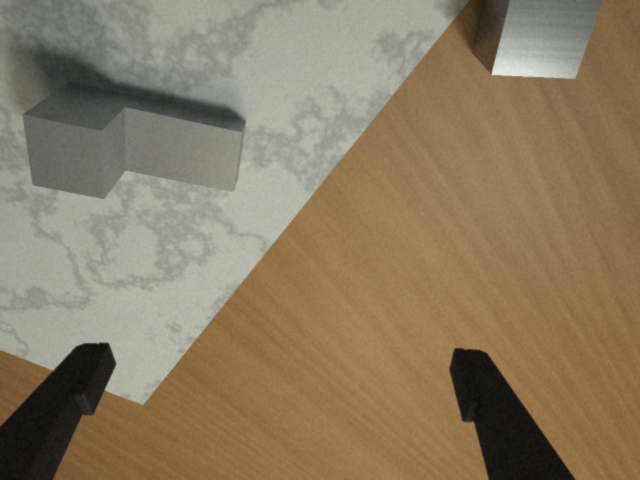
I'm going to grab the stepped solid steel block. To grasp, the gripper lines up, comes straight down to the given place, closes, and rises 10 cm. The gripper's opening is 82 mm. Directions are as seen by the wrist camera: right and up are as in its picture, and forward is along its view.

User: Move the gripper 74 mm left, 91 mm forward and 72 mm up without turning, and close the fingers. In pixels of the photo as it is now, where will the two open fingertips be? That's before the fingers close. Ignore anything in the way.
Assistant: (33, 138) and (221, 140)

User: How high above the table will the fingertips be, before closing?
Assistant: 16 mm

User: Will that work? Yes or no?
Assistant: Yes

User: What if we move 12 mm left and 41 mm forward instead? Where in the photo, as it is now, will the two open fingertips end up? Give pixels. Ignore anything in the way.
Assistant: (131, 322) and (379, 326)

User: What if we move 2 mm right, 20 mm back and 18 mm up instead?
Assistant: (81, 285) and (489, 291)

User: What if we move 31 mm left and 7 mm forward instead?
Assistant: (5, 346) and (323, 351)

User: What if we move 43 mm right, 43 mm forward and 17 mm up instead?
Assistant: (297, 270) and (544, 273)

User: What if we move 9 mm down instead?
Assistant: (113, 389) and (451, 395)

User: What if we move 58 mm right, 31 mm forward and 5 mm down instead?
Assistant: (346, 345) and (614, 349)
